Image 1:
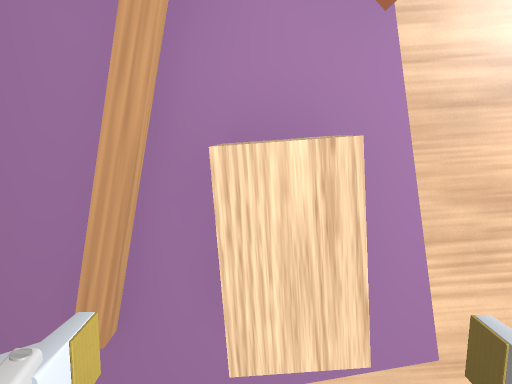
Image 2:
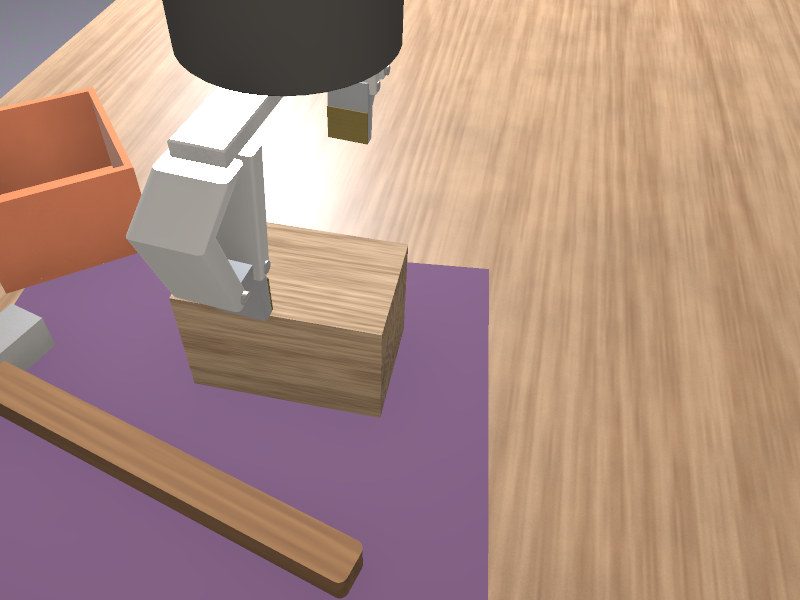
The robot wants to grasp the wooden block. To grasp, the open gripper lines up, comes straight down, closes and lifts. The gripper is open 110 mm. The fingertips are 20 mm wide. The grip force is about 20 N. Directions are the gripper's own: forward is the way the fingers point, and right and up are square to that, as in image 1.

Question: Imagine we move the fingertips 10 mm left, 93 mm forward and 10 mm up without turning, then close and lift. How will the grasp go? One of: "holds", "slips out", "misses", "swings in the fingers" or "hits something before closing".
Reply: holds
